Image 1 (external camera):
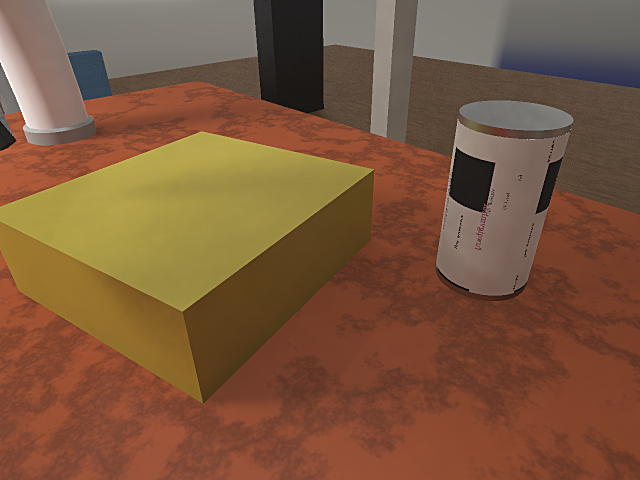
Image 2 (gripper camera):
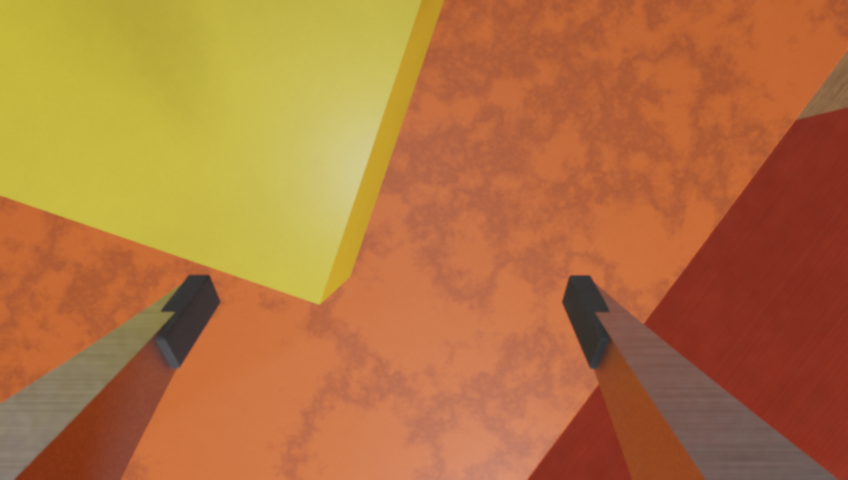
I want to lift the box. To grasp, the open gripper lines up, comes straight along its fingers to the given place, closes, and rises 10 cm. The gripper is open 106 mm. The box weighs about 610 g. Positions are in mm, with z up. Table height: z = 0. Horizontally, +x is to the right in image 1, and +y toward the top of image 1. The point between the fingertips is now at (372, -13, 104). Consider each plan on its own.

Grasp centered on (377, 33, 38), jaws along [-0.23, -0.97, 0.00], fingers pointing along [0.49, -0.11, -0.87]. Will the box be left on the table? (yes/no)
yes

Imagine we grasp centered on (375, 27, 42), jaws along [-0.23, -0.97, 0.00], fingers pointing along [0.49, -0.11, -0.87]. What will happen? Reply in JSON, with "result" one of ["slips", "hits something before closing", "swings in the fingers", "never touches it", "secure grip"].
{"result": "slips"}

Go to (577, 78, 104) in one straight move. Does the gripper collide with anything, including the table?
No.
